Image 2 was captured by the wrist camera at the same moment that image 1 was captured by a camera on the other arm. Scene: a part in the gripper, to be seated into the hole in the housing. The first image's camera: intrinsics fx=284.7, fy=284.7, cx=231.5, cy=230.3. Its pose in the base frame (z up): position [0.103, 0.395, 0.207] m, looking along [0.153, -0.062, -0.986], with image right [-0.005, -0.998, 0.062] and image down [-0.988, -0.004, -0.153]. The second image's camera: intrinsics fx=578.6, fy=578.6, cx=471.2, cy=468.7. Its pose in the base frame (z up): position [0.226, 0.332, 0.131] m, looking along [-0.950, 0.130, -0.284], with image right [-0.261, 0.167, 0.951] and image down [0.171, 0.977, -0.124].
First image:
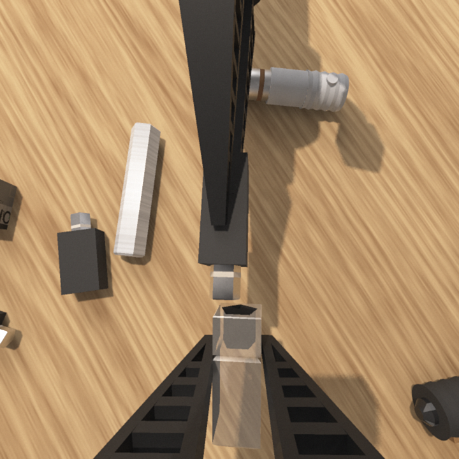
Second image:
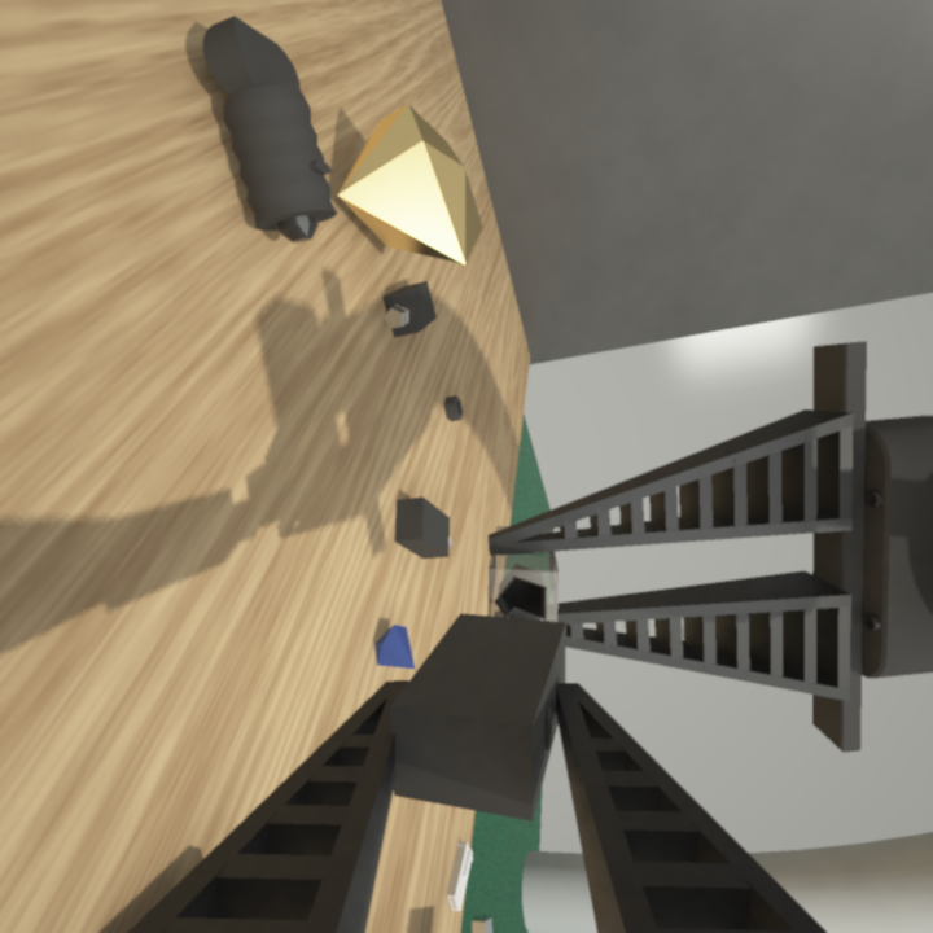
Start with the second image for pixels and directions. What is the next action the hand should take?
Tilt the part's rear end 11° right, pivoting on its tip. Shift the part 6 mm towards the camera. Then push it straight in.
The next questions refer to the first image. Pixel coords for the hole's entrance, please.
x=239, y=309
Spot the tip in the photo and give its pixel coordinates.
x=224, y=299
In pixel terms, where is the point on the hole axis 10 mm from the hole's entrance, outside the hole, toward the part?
x=239, y=282
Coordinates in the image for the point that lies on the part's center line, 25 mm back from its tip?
x=226, y=233
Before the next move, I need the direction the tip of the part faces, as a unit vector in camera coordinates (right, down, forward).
[-0.03, 0.99, -0.16]
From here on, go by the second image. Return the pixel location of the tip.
x=522, y=630
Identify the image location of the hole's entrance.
x=522, y=602
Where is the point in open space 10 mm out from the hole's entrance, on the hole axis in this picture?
x=522, y=618
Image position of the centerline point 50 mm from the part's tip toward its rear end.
x=464, y=752
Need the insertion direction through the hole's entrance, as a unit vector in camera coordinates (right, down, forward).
[0.09, -0.15, 0.99]
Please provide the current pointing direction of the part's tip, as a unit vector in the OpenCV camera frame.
[0.27, -0.14, 0.95]
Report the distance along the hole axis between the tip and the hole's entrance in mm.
4 mm
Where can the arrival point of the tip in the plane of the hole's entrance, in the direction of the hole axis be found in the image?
x=522, y=623
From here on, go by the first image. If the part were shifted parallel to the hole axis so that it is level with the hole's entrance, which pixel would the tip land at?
x=224, y=309
